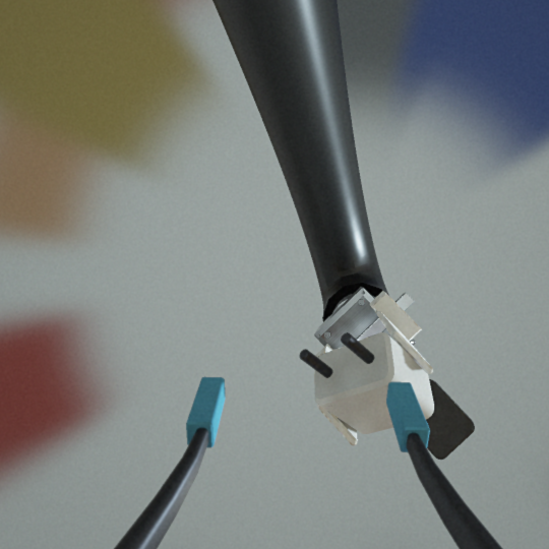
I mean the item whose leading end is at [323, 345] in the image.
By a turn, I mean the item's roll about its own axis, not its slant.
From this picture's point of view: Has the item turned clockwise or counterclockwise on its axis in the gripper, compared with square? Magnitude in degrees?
clockwise, 29 degrees

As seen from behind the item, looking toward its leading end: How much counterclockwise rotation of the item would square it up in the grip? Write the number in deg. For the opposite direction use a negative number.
-29

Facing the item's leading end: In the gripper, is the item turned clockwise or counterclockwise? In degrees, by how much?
clockwise, 29 degrees

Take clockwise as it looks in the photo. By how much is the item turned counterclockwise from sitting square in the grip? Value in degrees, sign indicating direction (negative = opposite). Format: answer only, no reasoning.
-29
